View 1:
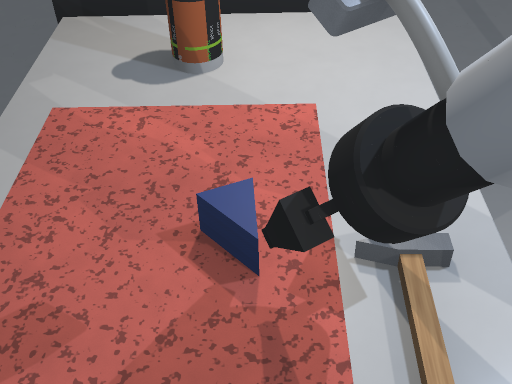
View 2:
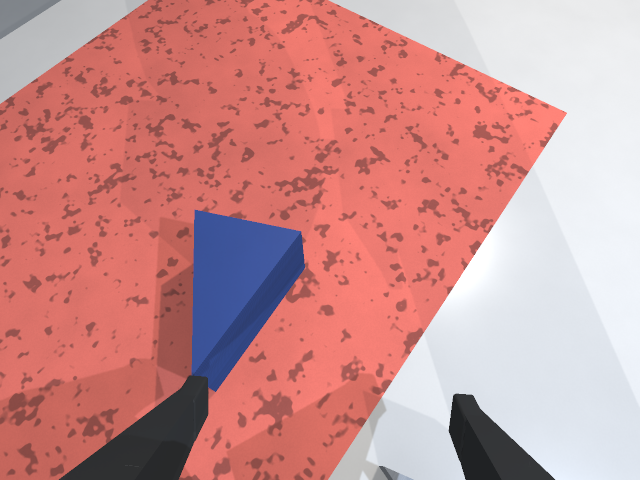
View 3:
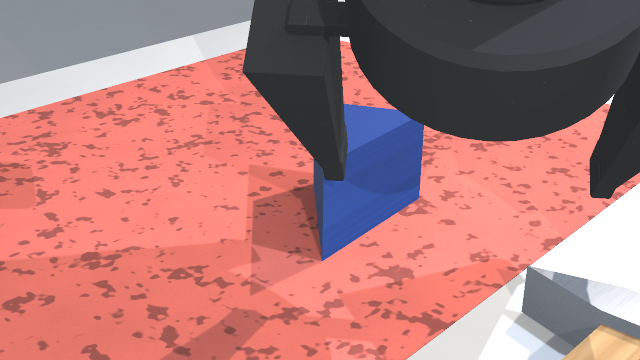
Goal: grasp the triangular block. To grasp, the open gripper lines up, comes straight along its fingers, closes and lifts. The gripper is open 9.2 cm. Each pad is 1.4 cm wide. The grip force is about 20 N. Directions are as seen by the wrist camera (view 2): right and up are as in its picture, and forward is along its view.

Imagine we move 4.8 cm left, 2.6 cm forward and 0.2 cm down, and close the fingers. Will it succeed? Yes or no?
Yes

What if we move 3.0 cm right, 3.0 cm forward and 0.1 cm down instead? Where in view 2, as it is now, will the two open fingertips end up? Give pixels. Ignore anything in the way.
[292, 375] and [498, 389]

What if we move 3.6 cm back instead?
[178, 438] and [487, 461]

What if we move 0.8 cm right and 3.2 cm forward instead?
[245, 370] and [447, 384]

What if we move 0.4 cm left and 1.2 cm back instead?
[189, 408] and [451, 426]

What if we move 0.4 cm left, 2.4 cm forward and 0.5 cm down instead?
[213, 386] and [424, 401]
